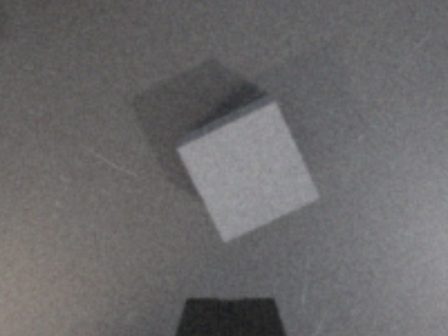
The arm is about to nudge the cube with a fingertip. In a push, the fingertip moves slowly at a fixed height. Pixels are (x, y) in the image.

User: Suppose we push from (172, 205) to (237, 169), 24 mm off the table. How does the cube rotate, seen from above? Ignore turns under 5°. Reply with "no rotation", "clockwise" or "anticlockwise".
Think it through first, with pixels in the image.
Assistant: In the image, it goes mostly right.
The center of mass is at (247, 164).
The push's line passes through the center of mass.
Pushing right, through the center of mass, slides it with almost no turn.
Answer: no rotation
